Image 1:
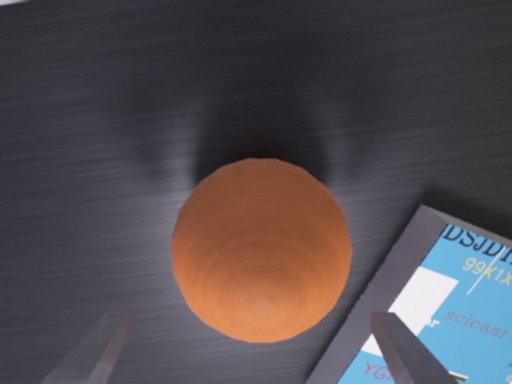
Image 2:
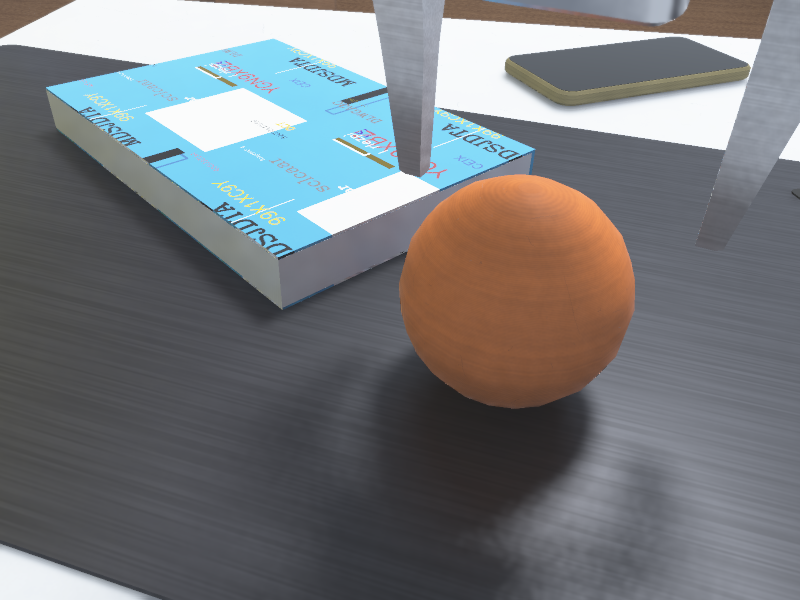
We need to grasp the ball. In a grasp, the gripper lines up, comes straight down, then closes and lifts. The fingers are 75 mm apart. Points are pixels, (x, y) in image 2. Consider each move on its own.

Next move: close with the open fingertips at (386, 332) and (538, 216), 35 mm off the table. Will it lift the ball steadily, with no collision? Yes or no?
Yes

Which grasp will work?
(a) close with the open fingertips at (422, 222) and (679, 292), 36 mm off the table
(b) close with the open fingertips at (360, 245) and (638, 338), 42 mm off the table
(a)
